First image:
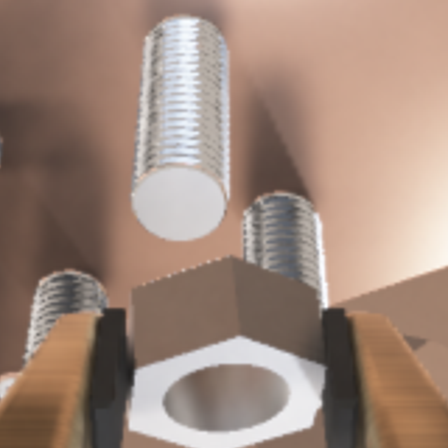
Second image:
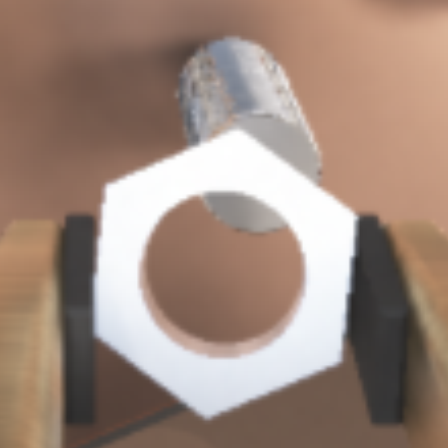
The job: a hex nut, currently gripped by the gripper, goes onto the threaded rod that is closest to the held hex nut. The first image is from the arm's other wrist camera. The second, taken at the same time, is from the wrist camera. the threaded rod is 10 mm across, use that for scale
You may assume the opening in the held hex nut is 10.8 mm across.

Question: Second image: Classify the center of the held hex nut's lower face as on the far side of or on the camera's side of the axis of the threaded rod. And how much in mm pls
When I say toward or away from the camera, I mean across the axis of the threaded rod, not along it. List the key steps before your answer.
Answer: The second image: leading end at (224, 264), threaded rod at (259, 174)
The first image: leading end at (218, 316), threaded rod at (179, 205)
Let g be the gap along the axis, d the offset away from the second image's camera, and s the offset to the right in the second image
s ≈ -4.1 mm
In the second image it looks 5.1 mm out along the axis: 0.27 g + 0.96 d + 0.05 s = 5.1
In the first image it looks 9.7 mm out along the axis: 0.6 g - 0.76 d + 0.25 s = 9.7
Solving: g = 18.3 mm, d = 0.4 mm
Answer: Far side, 0.4 mm
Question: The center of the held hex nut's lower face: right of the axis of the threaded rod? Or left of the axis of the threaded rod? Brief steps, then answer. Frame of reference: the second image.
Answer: Leading end at (224, 264), threaded rod at (259, 174)
Gap along the axis ≈ 18.3 mm
Pushed straight on, it lands at (208, 192)
Its miss has a component of 53.5 px left
Scale that way ≈ 12.99 px/mm
Offset = 53.5 / 12.99 = 4.1 mm
Answer: Left
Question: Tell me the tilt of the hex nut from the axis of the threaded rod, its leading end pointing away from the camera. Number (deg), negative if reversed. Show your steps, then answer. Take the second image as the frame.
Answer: Leading end at (224, 264)
10 mm back along its center line: (222, 275)
If it were straight, that would be at (235, 311)
The difference has a component of 36.9 px towards the camera
At about 15.14 px/mm, that's 36.9 / 15.14 = 2.4 mm
Its tail end leans asin(2.4 / 10) = 14° that way, so its leading end points away from the camera
Answer: 14
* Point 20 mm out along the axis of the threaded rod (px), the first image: (174, 341)
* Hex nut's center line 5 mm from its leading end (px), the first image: (223, 364)
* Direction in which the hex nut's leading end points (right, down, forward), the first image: [-0.09, -0.76, 0.64]
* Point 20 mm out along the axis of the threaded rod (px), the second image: (284, 252)
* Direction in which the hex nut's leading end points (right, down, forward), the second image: [0.09, 0.06, 0.99]
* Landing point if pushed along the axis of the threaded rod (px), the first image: (218, 193)
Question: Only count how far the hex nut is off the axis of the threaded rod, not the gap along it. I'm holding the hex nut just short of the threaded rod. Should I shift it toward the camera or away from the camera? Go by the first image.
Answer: I should shift it away from the camera.
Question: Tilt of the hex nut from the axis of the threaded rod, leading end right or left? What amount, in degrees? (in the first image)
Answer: Left, 5 degrees
